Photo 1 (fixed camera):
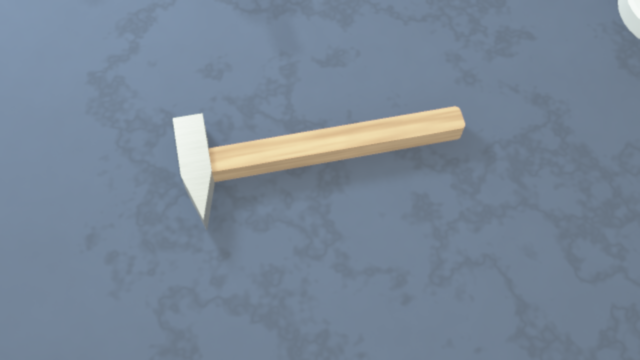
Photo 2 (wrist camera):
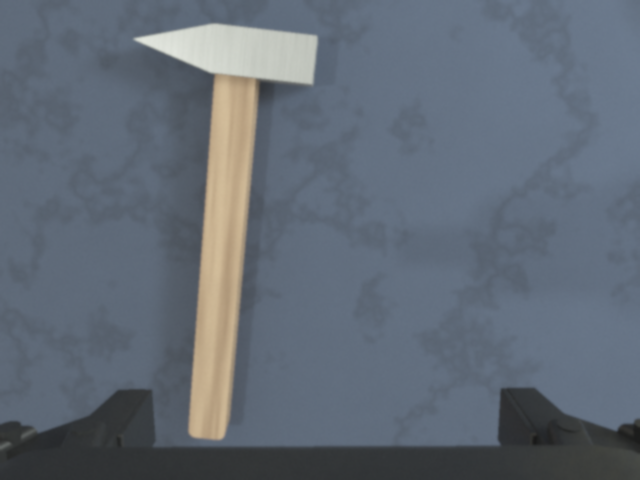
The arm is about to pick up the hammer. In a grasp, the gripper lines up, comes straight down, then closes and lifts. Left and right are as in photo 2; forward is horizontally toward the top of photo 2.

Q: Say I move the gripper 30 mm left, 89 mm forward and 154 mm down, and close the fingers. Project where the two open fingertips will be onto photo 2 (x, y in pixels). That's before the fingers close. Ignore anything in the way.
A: [175, 78] and [349, 76]

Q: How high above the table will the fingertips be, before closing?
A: 27 mm

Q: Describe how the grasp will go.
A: The fingers miss it, and close on air.

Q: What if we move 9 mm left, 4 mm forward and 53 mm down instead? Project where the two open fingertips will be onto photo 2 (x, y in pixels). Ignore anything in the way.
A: [173, 325] and [423, 323]

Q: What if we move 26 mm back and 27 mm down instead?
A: [186, 449] and [465, 448]
